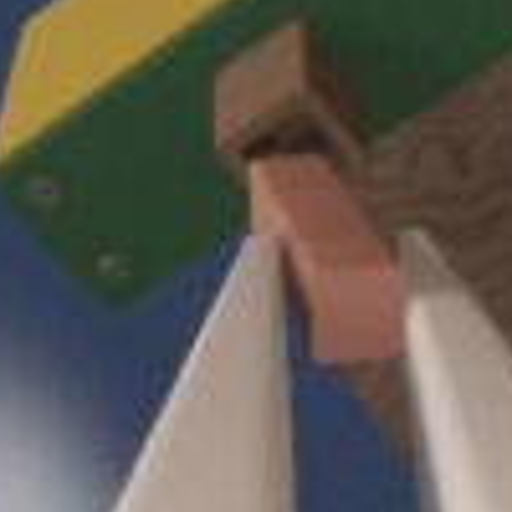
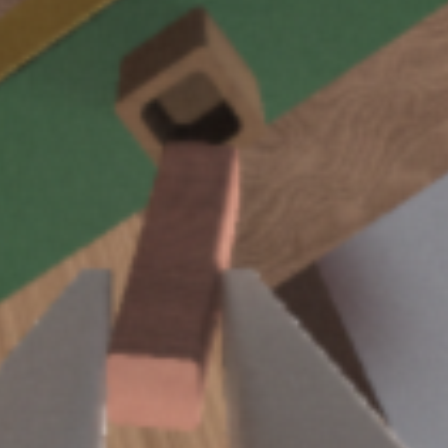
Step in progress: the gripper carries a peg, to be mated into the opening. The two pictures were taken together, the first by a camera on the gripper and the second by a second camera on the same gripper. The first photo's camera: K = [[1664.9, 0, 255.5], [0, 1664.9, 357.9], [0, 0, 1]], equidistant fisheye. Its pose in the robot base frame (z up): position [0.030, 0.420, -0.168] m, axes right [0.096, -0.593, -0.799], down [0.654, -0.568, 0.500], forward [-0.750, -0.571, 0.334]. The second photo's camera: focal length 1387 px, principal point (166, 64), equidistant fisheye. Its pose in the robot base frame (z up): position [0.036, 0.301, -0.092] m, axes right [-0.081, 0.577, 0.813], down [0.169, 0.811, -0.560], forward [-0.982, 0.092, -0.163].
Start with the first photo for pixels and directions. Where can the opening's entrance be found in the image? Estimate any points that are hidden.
(294, 158)
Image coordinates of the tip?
(289, 194)
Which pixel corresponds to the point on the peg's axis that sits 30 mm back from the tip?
(346, 290)
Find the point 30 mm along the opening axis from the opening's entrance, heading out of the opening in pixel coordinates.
(304, 301)
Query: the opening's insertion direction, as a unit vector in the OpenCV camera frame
[-0.01, -0.57, 0.82]
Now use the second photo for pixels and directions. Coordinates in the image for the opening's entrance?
(191, 119)
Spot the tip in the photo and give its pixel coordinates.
(201, 176)
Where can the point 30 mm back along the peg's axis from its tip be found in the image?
(162, 349)
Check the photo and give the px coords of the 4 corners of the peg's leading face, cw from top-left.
(163, 141), (240, 145), (239, 210), (164, 205)
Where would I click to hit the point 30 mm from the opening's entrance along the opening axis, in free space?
(196, 217)
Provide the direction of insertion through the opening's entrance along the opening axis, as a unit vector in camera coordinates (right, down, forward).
[0.00, -0.28, 0.96]
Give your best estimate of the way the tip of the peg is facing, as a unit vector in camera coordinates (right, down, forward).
[0.14, -0.47, 0.87]
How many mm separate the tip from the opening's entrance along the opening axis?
12.6 mm
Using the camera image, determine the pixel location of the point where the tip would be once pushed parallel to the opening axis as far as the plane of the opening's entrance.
(198, 138)
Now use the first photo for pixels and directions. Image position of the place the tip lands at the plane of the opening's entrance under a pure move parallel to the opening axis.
(286, 140)
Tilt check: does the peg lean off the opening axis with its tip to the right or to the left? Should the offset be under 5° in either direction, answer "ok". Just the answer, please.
left
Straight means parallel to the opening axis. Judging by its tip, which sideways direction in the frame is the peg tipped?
Left
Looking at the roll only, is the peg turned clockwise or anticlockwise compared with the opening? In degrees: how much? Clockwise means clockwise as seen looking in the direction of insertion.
clockwise, 36°
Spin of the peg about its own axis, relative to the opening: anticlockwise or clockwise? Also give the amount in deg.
clockwise, 36°
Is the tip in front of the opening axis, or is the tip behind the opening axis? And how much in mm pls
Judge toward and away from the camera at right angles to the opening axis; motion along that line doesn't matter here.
in front, 2.4 mm
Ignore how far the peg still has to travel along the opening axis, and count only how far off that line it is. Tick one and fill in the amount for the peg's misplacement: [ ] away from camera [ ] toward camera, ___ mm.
Toward camera, 2.4 mm
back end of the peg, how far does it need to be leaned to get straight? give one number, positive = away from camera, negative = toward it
+12°
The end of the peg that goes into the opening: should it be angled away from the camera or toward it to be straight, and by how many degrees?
Toward the camera, 12°
